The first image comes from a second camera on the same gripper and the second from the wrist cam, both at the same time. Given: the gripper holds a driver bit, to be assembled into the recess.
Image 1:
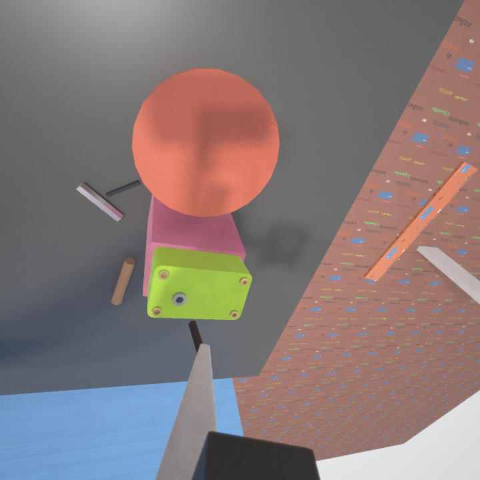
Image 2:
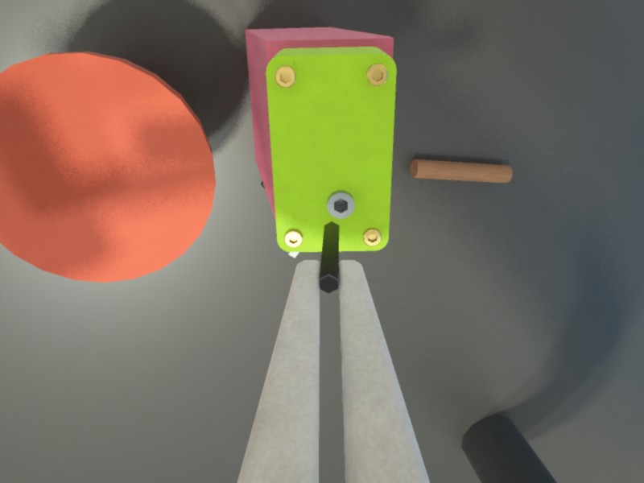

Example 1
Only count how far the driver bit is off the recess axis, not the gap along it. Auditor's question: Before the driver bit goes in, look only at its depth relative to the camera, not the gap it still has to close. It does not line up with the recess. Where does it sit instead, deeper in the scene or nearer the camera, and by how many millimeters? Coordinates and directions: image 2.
Nearer the camera, 4.0 mm

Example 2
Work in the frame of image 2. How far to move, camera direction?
4.0 mm away from the camera.

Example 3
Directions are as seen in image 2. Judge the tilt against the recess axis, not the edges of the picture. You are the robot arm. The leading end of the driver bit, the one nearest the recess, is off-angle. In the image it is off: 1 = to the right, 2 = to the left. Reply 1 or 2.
1

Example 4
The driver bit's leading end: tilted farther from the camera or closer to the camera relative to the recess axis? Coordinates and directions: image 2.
farther
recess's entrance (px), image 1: (179, 300)
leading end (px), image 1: (192, 323)
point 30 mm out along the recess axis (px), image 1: (185, 334)
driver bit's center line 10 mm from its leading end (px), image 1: (196, 336)
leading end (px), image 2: (331, 228)
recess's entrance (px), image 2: (340, 205)
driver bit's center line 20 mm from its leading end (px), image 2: (329, 261)
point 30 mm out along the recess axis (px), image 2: (345, 249)
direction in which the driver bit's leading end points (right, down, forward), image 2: [0.04, -0.39, 0.92]
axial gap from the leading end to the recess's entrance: 0.0254 m
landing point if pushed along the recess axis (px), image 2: (330, 194)
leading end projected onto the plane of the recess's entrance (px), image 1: (186, 295)

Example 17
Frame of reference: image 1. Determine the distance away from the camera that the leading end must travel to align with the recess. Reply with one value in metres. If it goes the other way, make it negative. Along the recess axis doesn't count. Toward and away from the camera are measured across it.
0.0019

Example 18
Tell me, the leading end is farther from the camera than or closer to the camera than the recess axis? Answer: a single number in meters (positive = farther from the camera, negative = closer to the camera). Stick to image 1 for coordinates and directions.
-0.0019
